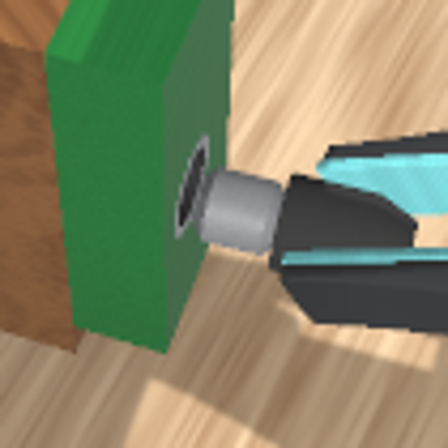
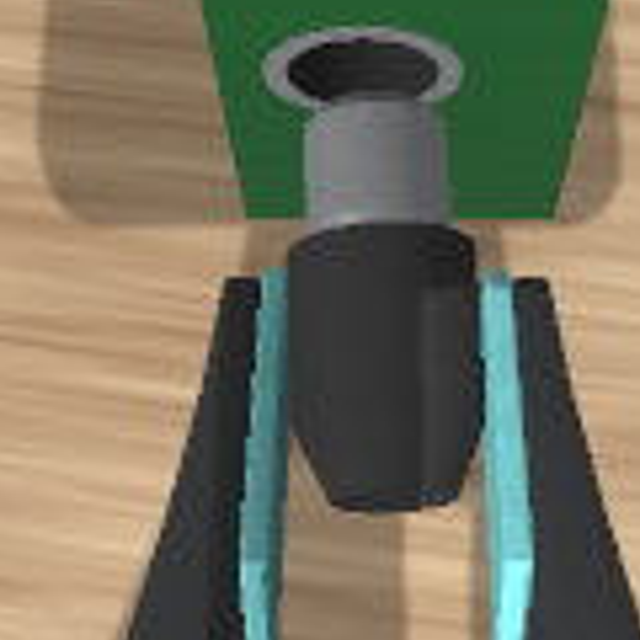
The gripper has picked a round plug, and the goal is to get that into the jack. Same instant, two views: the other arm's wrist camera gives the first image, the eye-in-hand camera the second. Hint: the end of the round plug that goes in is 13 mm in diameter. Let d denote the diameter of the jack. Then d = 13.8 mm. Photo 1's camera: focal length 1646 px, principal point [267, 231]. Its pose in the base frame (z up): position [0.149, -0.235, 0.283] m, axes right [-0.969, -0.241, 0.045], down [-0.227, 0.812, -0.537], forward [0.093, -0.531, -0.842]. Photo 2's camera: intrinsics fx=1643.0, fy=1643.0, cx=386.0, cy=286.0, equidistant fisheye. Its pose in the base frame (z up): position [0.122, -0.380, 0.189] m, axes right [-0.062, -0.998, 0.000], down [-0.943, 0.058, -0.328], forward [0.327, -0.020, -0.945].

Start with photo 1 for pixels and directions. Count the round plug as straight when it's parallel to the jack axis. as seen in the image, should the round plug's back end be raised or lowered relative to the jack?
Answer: it should be lowered.
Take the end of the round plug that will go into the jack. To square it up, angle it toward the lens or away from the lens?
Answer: Away from the lens
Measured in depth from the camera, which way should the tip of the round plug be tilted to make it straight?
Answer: Away from the camera
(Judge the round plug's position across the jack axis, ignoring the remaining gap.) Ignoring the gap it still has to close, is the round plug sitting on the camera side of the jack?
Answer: No
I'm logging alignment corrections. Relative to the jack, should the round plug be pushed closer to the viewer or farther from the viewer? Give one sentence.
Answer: It should be pushed closer to the viewer.
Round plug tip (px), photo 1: [200, 201]
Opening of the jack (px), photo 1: [191, 186]
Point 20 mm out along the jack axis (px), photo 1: [307, 219]
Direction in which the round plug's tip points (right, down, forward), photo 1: [-0.97, -0.24, 0.08]
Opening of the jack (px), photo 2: [362, 73]
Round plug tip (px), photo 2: [373, 110]
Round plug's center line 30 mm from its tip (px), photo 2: [390, 429]
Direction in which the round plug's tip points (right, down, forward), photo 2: [-0.05, -0.95, 0.31]
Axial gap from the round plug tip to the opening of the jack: 1.3 mm
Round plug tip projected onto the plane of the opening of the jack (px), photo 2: [373, 98]
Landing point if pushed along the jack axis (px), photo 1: [193, 198]
